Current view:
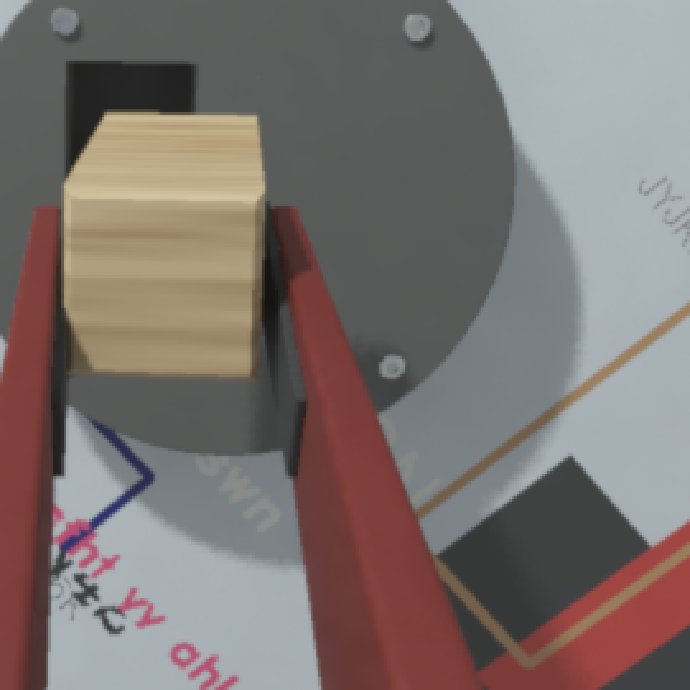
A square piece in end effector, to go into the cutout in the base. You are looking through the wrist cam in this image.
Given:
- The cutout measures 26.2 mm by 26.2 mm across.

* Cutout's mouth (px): [130, 127]
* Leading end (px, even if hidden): [180, 185]
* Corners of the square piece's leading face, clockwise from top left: [114, 118], [249, 121], [245, 251], [113, 248]
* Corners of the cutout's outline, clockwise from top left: [65, 60], [197, 63], [193, 192], [64, 189]
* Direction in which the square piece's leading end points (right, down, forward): [0.10, -0.25, 0.96]
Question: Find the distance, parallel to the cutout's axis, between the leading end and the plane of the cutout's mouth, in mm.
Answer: Unclear when looking along the axis: roughly 26 to 52 mm. A side view would settle it.
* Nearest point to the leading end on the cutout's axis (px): [127, 160]
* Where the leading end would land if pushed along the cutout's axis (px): [175, 149]
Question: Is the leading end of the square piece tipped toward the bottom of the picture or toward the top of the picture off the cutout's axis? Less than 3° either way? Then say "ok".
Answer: ok
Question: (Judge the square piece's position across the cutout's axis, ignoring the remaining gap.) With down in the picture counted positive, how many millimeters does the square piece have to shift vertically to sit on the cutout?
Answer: -4.5 mm
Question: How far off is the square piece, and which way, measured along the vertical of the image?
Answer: 4.5 mm toward the bottom
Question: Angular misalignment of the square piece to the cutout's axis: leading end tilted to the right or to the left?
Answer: Right
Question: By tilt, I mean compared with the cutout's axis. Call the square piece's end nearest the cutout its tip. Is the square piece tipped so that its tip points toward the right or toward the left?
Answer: Its tip points toward the right.
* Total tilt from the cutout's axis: 3.8°
